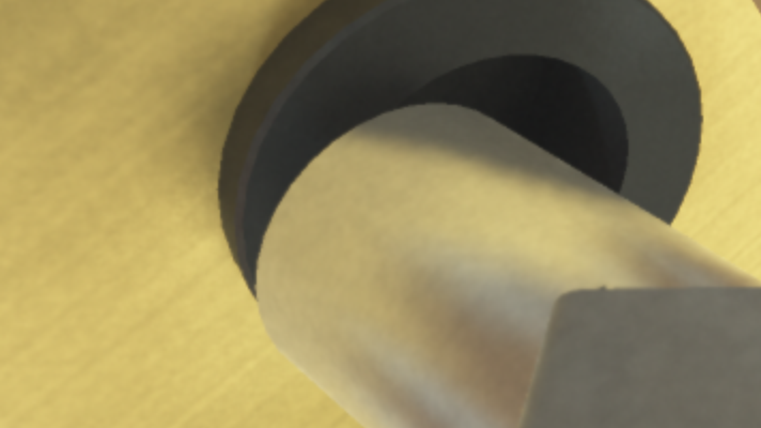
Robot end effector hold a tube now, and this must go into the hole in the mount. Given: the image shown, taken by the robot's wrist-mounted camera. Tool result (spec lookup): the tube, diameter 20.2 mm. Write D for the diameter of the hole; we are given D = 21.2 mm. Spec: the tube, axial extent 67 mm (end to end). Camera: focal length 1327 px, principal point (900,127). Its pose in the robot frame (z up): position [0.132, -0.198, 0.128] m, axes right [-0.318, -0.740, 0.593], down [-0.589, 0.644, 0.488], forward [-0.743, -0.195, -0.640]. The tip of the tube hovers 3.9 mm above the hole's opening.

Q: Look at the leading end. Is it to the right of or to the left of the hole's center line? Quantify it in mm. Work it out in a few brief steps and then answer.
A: Leading end at (405,244), hole at (495,185)
Gap along the axis ≈ 3.9 mm
Pushed straight in, it lands at (385,213)
Its miss has a component of 106.0 px to the left
Scale that way ≈ 14.82 px/mm
Offset = 106.0 / 14.82 = 7.2 mm
So: 7.2 mm left

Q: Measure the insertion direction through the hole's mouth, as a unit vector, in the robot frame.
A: [0.00, 0.00, -1.00]

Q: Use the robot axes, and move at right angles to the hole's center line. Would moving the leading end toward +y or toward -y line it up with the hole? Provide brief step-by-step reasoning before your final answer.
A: Move to the right ≈ 7.2 mm, along [-0.14, -0.99, 0.00]
Move further from the camera ≈ 3.2 mm, along [-0.99, 0.14, 0.00]
y: 7.2 × -0.99 + 3.2 × 0.14 = -6.7 mm
So: -y

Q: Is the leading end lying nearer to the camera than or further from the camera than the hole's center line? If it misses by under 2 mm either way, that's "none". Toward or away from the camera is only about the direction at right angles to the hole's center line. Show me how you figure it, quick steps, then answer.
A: Leading end at (405,244), hole at (495,185)
Gap along the axis ≈ 3.9 mm
Pushed straight in, it lands at (385,213)
Its miss has a component of 35.8 px nearer to the camera
Scale that way ≈ 11.05 px/mm
Offset = 35.8 / 11.05 = 3.2 mm
So: nearer

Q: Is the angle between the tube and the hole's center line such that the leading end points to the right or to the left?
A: left

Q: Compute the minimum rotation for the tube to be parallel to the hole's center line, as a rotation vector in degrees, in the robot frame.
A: [-13, 3, 0]

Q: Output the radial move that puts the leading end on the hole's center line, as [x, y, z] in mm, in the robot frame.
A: [-4.2, -6.6, 0.0]

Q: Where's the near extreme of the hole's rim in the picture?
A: (427,83)

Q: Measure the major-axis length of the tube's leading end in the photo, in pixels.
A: 316

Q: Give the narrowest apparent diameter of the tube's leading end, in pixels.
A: 229

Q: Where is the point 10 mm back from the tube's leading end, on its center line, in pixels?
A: (493,309)

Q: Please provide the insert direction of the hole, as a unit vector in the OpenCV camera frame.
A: [-0.59, -0.49, 0.64]

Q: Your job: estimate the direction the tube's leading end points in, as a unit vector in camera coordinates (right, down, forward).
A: [-0.76, -0.36, 0.54]

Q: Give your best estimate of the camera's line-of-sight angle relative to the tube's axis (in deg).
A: 42

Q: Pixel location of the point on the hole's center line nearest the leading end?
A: (517,213)
